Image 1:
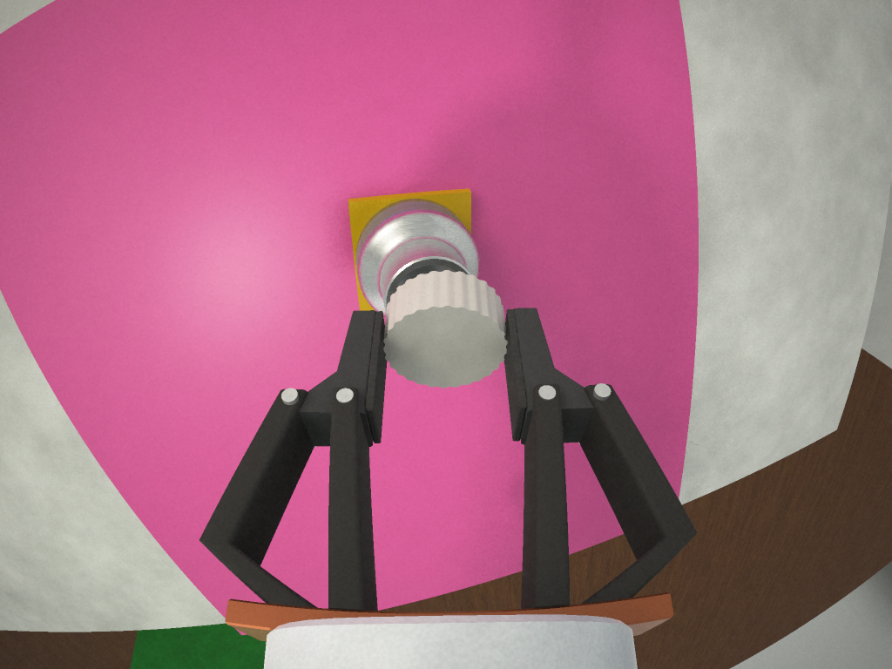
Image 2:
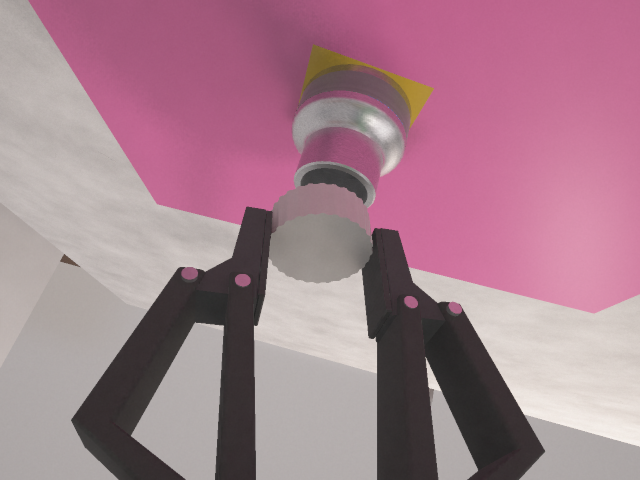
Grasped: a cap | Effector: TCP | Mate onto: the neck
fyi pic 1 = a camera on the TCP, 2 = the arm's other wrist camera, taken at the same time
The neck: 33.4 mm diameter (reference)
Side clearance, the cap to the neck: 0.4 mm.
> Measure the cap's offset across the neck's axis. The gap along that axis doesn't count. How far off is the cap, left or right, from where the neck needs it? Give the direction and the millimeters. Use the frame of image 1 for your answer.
2.4 mm right
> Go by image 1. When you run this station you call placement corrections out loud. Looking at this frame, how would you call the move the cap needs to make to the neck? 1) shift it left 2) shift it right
1
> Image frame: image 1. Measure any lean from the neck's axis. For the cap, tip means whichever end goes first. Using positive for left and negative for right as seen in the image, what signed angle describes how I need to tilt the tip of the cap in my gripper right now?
15°
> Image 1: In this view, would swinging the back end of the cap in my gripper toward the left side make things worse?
Yes
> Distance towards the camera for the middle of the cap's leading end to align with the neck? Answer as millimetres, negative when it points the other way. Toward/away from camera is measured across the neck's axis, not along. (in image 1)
-1.2
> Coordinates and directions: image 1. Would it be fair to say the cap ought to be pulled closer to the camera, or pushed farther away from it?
pushed
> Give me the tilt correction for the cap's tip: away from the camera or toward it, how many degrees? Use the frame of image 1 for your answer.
Away from the camera, 12°
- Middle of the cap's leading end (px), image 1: (444, 314)
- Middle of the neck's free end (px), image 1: (431, 300)
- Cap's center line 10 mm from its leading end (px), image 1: (445, 337)
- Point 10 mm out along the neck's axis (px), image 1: (436, 314)
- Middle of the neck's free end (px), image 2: (333, 190)
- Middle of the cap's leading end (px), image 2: (319, 221)
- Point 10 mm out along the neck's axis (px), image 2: (327, 211)
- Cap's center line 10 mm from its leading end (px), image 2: (319, 240)
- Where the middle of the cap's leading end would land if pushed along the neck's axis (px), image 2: (327, 191)
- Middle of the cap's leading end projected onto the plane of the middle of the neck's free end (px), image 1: (436, 295)
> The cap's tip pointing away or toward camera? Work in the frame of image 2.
away
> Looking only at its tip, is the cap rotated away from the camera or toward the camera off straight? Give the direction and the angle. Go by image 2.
Away from the camera, 15°
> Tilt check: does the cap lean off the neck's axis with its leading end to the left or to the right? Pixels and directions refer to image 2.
Left
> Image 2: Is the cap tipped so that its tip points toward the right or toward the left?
Its tip points toward the left.
